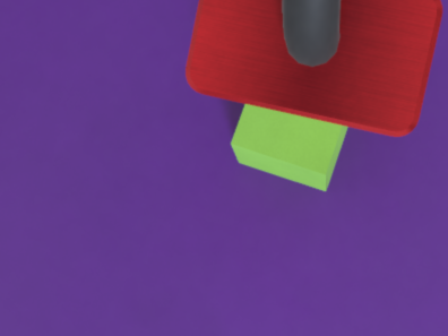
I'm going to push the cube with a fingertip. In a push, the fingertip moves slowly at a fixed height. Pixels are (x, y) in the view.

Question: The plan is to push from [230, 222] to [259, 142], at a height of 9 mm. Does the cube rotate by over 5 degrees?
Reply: Yes.

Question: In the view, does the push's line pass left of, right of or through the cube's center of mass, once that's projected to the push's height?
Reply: Left of it

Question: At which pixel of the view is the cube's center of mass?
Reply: [295, 124]

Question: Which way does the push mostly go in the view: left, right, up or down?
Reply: up
